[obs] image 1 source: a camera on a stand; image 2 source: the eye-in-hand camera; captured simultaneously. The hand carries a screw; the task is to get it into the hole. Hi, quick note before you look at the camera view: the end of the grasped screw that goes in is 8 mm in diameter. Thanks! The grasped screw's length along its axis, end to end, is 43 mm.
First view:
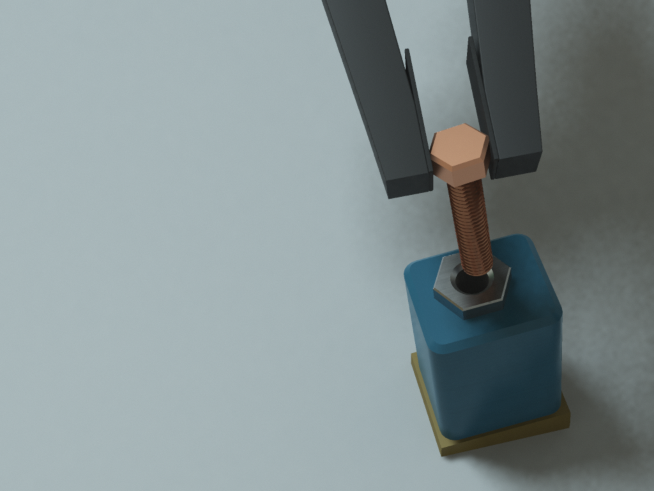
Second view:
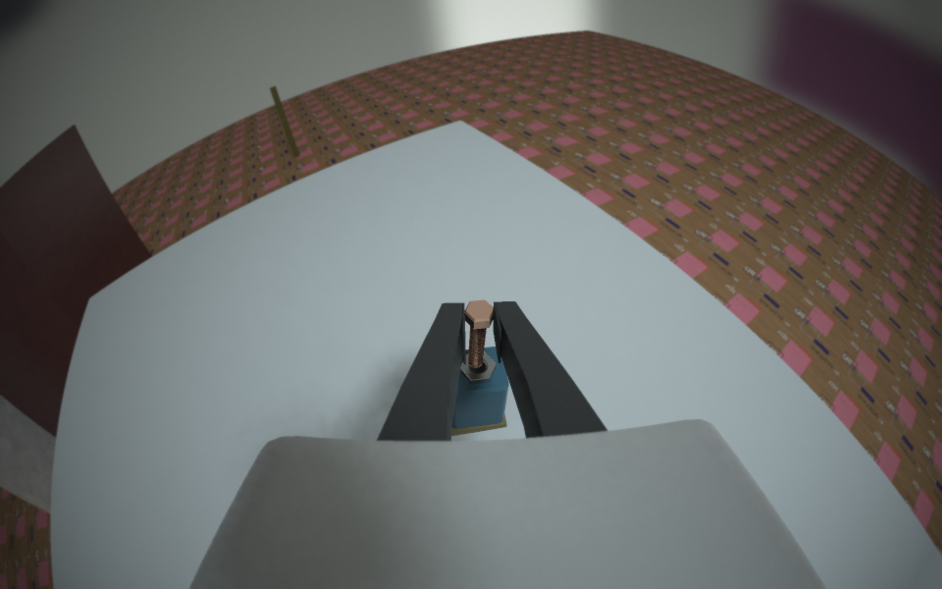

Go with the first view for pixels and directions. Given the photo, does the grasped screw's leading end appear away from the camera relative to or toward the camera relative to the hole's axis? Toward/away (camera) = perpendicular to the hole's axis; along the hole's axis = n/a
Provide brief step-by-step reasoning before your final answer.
The first view: tip at (477, 264), hole at (471, 277)
The second view: tip at (475, 362), hole at (478, 365)
Let g be the gap along the axis, d the offset away from the first view's camera, and s the offset to the right in the first view
s ≈ 1.6 mm
In the first view it looks 3.2 mm out along the axis: 0.59 g + 0.81 d = 3.2
In the second view it looks 1.8 mm out along the axis: 0.54 g - 0.84 d + 0.06 s = 1.8
Solving: g = 4.4 mm, d = 0.8 mm
Answer: away
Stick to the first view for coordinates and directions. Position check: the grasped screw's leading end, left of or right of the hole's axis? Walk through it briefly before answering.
Tip at (477, 264), hole at (471, 277)
Gap along the axis ≈ 4.3 mm
Pushed straight in, it lands at (478, 274)
Its miss has a component of 6.6 px right
Scale that way ≈ 4.05 px/mm
Offset = 6.6 / 4.05 = 1.6 mm
Answer: right
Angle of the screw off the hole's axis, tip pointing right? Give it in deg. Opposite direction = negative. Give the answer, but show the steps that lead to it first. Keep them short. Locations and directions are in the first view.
Tip at (477, 264)
30 mm back along its center line: (464, 184)
If it were straight, that would be at (471, 184)
The difference has a component of 6.3 px left
At about 4.46 px/mm, that's 6.3 / 4.46 = 1.4 mm
Its back end leans asin(1.4 / 30) = 3° that way, so its tip points right
Answer: +3
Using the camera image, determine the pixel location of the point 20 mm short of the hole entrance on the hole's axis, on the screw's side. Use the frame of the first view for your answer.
(467, 227)
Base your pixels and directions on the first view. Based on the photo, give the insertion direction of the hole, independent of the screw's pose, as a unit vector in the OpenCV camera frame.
[0.15, 0.61, 0.78]
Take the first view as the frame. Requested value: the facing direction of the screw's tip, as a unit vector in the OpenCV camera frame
[0.20, 0.61, 0.77]
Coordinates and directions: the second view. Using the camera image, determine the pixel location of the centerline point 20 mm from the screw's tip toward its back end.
(477, 340)
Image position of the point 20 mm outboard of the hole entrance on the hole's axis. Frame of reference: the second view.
(478, 344)
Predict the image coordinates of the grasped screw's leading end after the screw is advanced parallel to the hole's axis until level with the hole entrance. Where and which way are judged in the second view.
(475, 366)
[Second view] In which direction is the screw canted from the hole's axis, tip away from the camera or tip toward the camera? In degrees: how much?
0°
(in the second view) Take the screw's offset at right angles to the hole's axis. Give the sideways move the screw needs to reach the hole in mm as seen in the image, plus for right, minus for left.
+1.7 mm
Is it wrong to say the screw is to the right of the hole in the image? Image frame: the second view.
Yes
